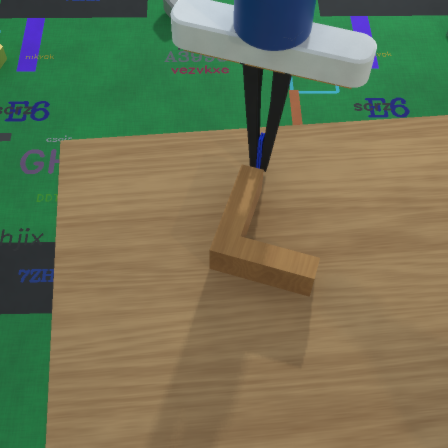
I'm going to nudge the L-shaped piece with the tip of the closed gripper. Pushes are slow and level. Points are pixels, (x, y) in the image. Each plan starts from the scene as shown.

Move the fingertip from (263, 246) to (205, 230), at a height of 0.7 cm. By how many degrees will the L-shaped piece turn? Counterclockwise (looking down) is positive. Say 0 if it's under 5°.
0

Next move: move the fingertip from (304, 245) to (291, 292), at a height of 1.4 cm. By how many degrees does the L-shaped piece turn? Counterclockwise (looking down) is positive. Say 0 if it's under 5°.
-28

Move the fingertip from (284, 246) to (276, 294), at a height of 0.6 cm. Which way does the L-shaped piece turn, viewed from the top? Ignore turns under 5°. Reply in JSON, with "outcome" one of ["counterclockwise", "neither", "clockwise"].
{"outcome": "clockwise"}

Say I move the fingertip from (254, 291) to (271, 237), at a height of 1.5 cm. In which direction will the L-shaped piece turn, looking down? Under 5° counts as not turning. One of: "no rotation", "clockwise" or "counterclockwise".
counterclockwise

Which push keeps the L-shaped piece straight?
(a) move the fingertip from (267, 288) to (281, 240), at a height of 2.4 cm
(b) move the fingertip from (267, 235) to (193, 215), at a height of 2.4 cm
(b)

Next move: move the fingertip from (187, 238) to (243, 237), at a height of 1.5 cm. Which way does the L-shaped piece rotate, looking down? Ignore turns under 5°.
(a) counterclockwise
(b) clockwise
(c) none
c
